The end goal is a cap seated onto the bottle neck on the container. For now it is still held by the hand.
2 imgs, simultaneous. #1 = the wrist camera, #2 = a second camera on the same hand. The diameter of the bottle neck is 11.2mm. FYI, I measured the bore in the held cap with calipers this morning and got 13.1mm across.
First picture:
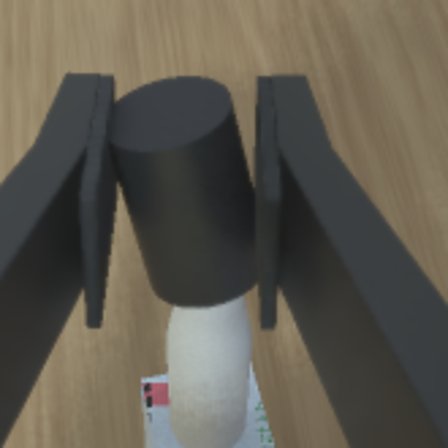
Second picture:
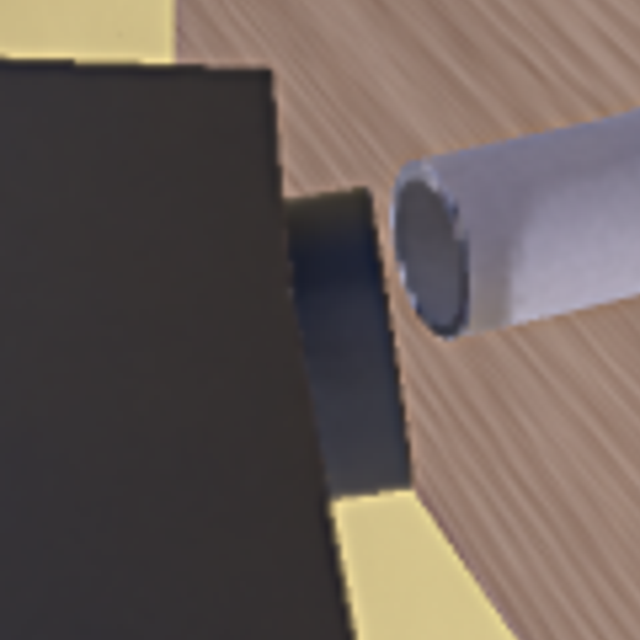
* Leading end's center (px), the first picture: (209, 267)
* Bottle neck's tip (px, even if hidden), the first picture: (210, 252)
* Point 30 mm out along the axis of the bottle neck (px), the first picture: (212, 129)
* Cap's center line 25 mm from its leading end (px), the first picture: (170, 127)
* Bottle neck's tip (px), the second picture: (428, 251)
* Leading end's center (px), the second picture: (392, 337)
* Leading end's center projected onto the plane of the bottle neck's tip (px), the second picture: (468, 318)
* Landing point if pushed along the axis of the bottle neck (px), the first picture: (208, 285)
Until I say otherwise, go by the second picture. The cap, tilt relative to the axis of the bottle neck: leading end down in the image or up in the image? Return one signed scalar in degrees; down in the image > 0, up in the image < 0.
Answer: 5
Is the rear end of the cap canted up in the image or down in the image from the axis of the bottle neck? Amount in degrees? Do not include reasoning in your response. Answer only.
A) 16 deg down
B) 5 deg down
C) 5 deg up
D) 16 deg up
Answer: C
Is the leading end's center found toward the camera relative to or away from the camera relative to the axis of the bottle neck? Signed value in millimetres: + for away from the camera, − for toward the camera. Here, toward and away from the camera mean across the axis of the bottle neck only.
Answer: -3.6
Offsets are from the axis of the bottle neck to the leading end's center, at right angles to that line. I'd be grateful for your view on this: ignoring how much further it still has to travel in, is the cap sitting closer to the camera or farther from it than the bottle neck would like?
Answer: closer
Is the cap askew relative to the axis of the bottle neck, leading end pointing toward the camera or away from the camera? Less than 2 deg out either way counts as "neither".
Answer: Toward
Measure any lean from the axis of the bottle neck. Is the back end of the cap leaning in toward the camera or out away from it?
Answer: away
